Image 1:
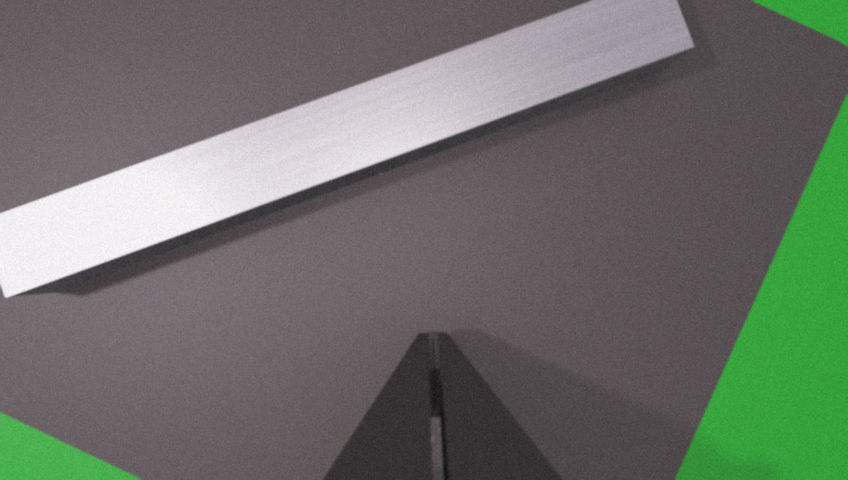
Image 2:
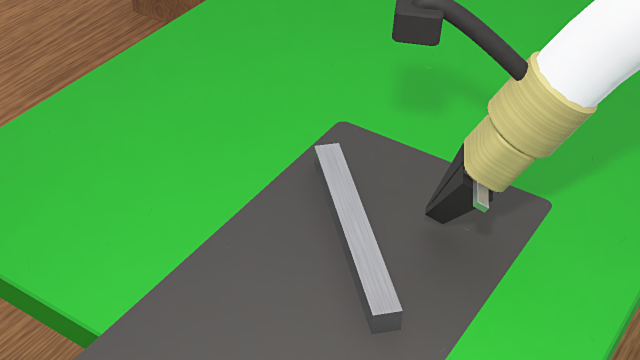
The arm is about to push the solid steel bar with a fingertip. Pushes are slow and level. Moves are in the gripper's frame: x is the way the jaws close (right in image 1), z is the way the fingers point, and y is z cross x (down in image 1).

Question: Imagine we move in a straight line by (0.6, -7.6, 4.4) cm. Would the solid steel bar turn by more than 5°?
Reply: Yes.

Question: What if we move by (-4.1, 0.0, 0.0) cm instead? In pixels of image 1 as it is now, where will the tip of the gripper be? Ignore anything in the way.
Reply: (286, 358)
